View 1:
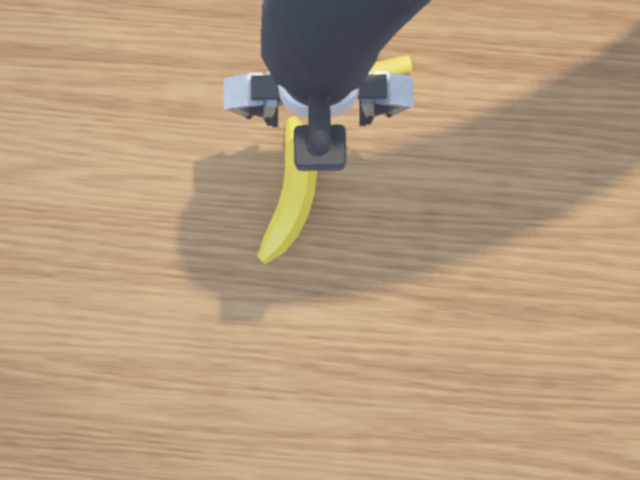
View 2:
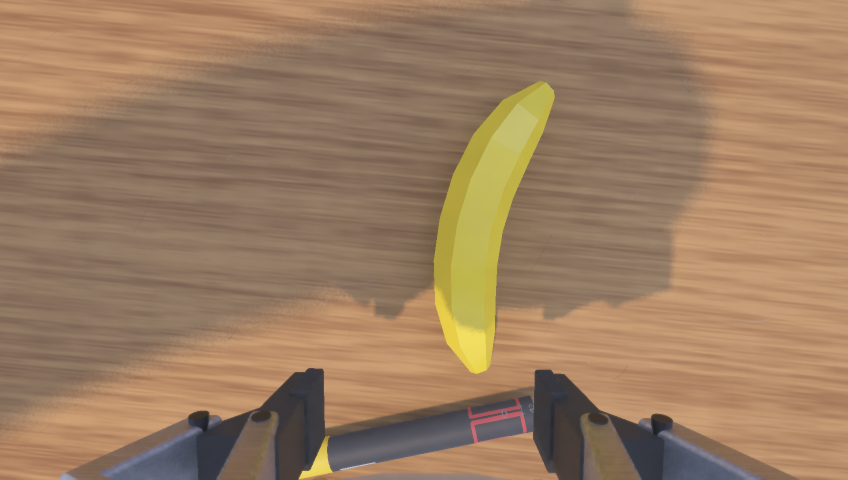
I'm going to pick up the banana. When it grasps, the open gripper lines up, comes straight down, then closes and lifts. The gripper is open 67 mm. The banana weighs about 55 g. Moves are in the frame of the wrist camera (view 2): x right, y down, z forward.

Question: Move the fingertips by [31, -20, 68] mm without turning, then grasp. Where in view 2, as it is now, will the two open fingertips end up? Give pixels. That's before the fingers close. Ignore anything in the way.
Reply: [421, 306] and [561, 307]

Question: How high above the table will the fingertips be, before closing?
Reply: 4 mm

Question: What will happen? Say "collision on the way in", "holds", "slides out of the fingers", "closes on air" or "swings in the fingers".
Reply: holds
